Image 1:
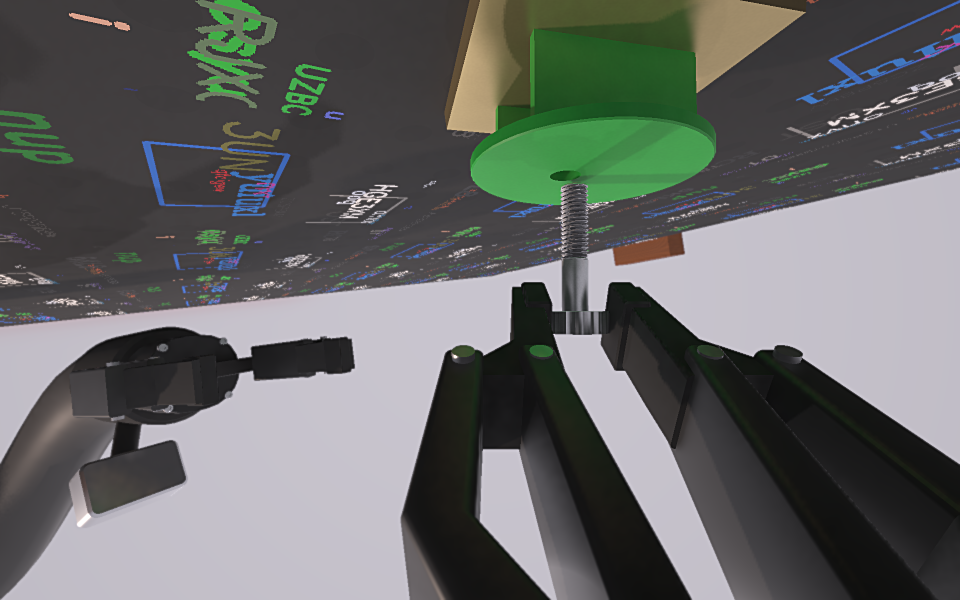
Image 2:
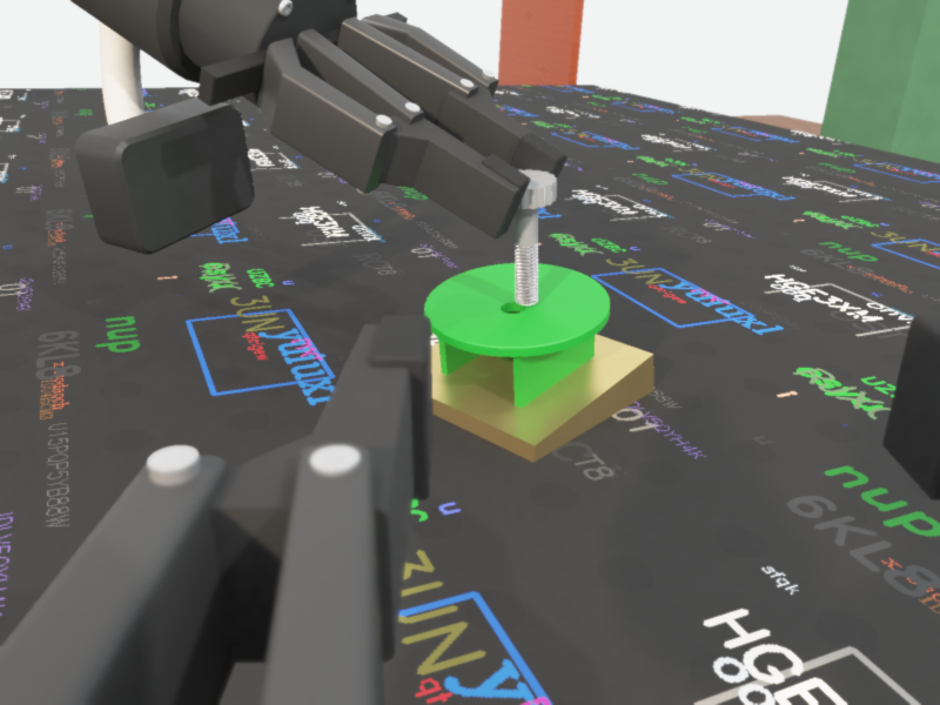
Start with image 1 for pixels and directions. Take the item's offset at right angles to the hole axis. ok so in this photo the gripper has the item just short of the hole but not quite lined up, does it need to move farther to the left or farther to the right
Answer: farther to the left

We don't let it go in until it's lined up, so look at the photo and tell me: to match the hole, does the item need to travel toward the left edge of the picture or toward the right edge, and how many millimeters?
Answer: Toward the left edge, 2.5 mm

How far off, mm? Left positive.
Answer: -2.5 mm

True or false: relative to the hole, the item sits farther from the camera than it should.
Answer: True

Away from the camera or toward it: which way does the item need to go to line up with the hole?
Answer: toward

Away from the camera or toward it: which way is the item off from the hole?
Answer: away
